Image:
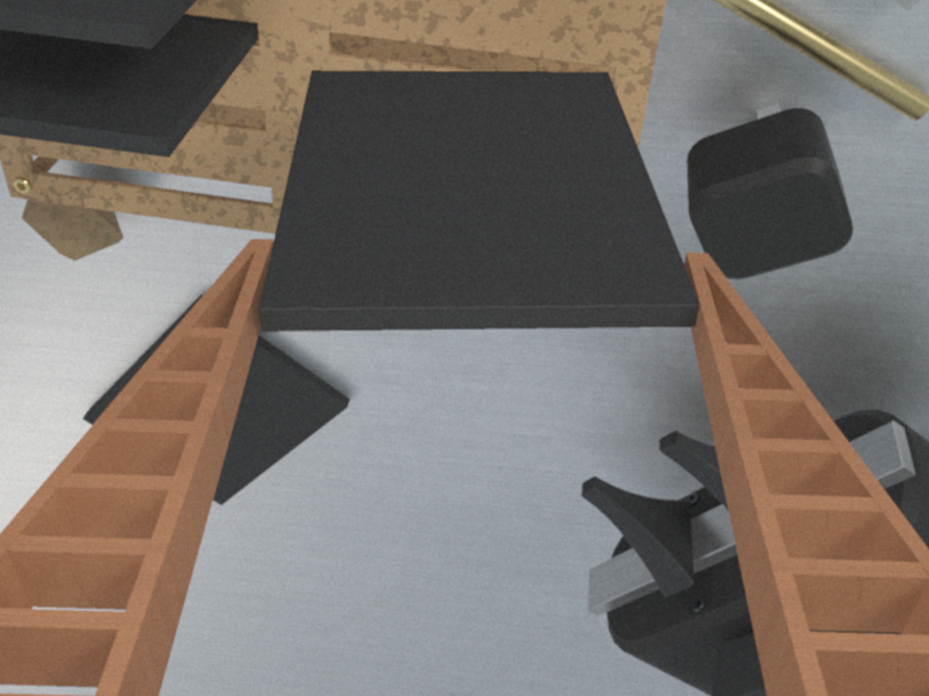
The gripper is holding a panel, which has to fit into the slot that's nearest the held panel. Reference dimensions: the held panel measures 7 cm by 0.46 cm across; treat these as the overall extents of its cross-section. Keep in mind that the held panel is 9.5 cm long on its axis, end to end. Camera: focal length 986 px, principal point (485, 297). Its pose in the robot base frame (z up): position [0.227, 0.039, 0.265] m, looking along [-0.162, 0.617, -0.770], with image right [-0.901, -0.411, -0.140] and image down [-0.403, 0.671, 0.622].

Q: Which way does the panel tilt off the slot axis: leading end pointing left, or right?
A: left

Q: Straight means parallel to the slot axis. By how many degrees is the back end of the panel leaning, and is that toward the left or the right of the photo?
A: 10°, toward the right.

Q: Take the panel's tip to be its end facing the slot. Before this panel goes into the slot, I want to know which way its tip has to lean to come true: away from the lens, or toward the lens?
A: Toward the lens

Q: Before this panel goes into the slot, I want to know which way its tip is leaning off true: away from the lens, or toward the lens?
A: Away from the lens

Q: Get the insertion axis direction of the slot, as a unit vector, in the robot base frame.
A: [0.00, 0.00, -1.00]

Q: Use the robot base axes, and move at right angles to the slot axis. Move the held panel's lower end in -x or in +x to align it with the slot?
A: -x

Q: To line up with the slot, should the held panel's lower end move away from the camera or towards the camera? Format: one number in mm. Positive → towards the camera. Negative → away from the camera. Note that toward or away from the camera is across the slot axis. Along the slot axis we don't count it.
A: -1.6

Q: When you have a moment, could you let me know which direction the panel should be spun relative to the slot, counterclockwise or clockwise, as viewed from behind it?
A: Clockwise

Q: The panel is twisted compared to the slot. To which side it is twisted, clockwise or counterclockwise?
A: Counterclockwise

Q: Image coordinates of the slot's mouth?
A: (469, 61)

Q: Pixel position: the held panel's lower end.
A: (461, 79)

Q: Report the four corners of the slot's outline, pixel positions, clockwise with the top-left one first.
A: (328, 32), (614, 68), (611, 91), (329, 55)

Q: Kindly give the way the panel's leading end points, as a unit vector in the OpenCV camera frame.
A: [-0.06, -0.58, 0.81]

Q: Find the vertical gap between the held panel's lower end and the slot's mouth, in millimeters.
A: 13.3

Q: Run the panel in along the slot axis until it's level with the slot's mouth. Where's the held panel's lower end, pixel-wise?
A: (469, 55)
